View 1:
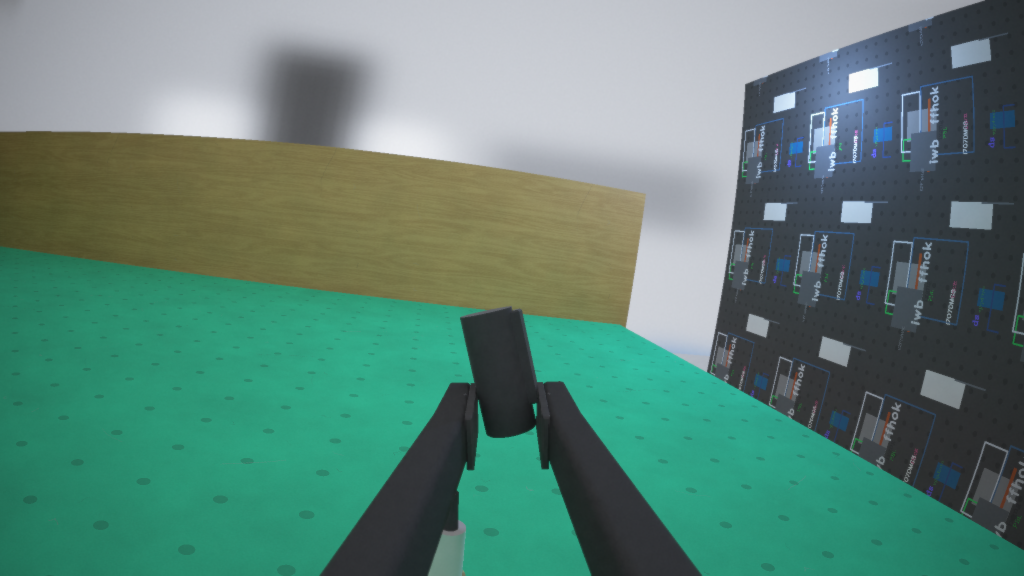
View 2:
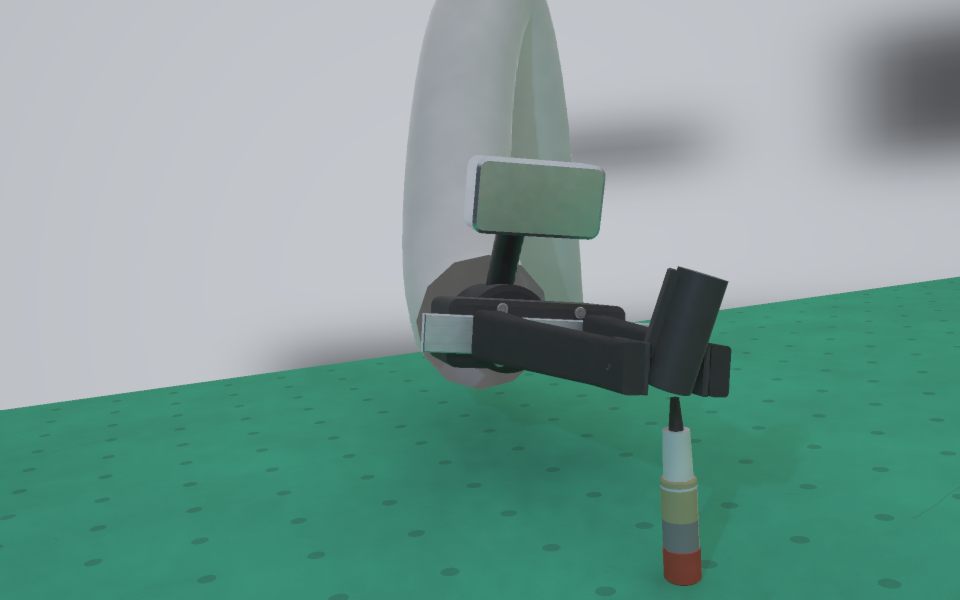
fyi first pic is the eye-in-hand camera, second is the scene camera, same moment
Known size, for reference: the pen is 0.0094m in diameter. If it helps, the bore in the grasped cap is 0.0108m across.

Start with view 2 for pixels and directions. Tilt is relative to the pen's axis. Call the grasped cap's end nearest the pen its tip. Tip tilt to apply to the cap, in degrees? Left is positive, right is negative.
-20°

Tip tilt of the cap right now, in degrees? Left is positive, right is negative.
+20°

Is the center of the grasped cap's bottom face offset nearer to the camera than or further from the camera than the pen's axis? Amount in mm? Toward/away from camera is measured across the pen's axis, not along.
25.9 mm nearer

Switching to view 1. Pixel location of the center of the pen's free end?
(453, 492)

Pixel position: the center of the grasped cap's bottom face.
(511, 429)

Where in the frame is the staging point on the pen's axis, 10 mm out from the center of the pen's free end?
(457, 455)

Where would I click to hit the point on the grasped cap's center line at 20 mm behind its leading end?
(496, 359)

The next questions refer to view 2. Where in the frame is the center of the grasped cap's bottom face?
(665, 387)

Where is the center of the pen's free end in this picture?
(674, 397)

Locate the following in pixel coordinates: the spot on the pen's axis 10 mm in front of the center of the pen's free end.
(673, 366)

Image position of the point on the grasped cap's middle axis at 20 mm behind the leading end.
(688, 319)

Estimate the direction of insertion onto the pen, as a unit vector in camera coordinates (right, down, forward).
[0.07, 0.99, 0.12]

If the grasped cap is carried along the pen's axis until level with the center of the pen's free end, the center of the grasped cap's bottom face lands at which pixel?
(667, 420)

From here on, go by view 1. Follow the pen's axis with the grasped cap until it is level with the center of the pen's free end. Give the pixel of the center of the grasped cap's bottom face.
(506, 460)
